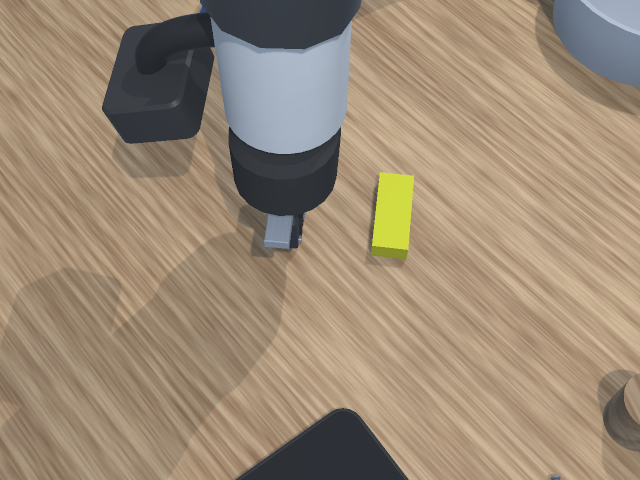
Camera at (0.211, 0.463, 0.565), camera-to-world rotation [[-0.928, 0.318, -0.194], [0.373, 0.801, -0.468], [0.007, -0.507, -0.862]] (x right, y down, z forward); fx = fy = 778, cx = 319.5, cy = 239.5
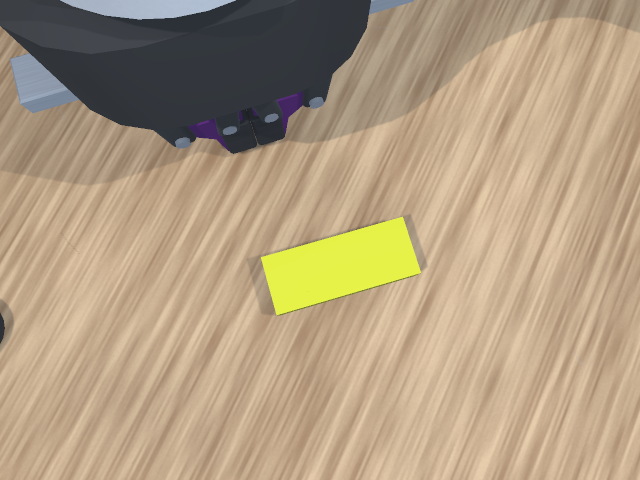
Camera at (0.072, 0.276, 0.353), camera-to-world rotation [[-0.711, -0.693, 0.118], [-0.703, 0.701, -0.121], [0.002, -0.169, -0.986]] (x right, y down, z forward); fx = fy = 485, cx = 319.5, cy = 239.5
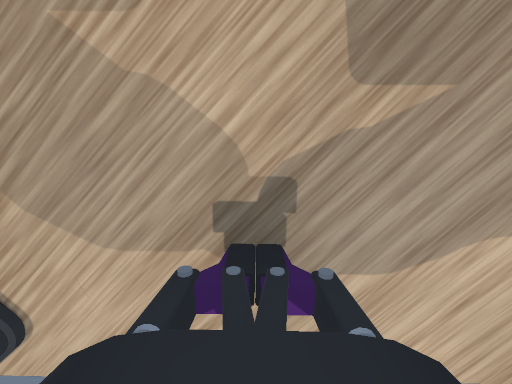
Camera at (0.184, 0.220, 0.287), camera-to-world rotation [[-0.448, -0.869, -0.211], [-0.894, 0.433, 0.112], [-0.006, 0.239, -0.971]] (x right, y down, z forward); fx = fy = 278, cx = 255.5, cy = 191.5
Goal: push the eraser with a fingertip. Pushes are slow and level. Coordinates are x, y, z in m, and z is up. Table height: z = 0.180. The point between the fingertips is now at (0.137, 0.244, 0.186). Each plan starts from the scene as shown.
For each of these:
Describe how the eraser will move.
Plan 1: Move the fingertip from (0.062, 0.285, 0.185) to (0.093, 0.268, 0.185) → It slides, and turns clockwise by about 40° (seen from above).
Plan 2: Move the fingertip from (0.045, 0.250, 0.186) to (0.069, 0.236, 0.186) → It slides, and turns counterclockwise by about 30° (seen from above).
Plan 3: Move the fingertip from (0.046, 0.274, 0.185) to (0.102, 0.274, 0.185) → It slides, and turns clockwise by about 40° (seen from above).
